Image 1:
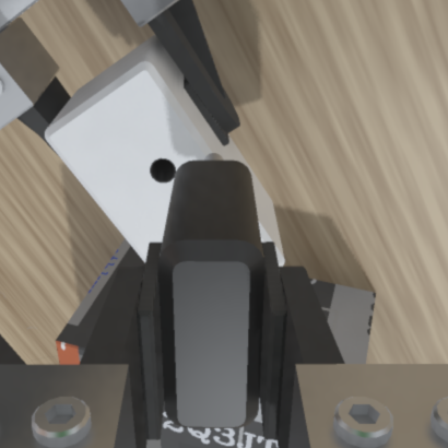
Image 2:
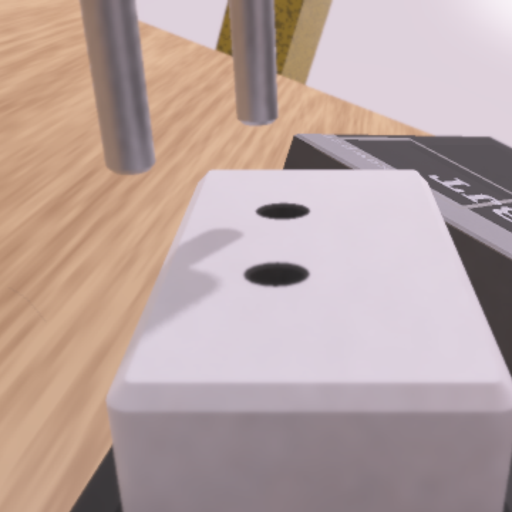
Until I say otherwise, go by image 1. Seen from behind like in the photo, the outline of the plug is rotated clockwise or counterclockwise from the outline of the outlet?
clockwise
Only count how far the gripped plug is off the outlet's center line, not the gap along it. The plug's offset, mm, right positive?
6 mm
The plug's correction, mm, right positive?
-6 mm
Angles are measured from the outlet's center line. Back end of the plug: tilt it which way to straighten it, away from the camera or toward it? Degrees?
Away from the camera, 2°
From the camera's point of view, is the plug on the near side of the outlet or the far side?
The near side.
